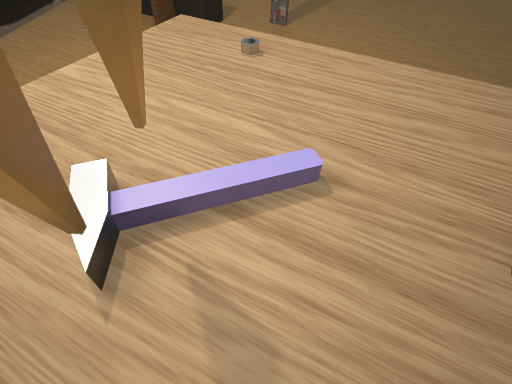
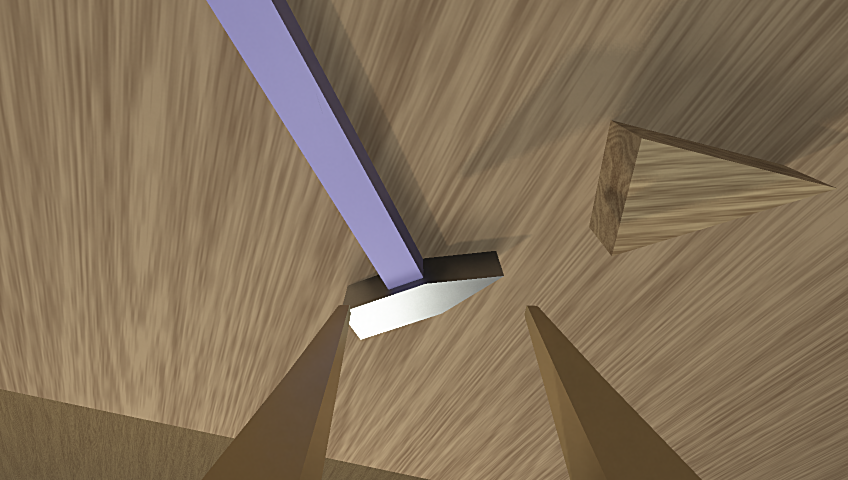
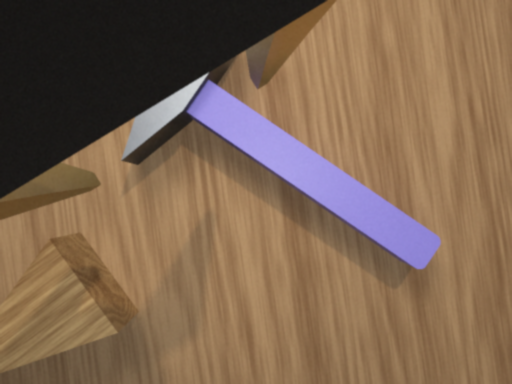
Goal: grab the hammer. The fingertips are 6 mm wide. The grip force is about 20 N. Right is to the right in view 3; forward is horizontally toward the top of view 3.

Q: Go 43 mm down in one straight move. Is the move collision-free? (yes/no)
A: yes
